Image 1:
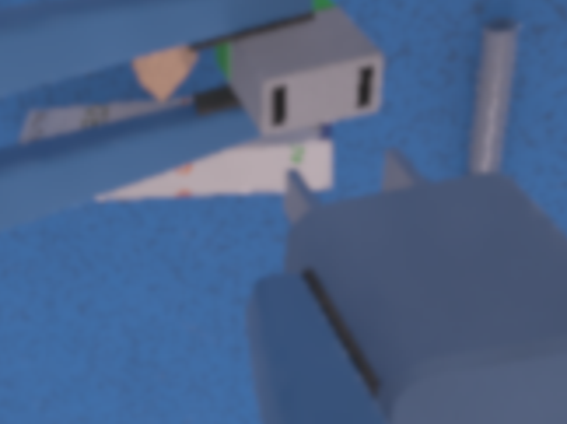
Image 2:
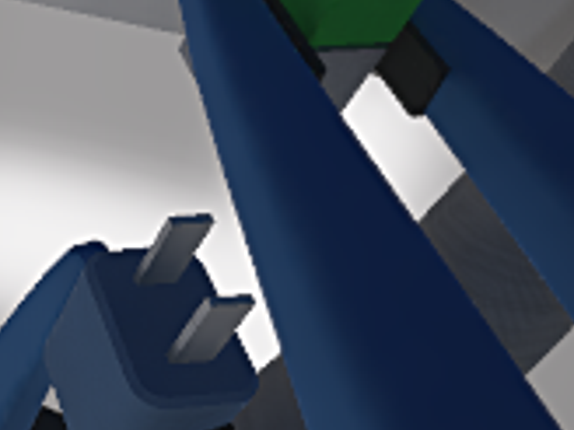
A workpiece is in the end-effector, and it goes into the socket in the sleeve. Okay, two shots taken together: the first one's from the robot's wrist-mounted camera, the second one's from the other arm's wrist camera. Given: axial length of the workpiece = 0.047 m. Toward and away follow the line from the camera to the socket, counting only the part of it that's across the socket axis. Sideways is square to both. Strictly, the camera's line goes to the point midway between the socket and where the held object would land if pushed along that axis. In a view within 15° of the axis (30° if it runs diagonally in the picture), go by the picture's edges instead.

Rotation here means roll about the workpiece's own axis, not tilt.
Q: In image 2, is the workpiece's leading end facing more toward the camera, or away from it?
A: Toward

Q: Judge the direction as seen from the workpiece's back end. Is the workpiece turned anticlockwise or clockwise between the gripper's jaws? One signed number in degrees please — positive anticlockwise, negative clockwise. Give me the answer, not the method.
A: 13

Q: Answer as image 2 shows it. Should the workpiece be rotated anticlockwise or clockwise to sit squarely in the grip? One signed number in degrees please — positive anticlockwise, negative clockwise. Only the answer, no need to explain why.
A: 13
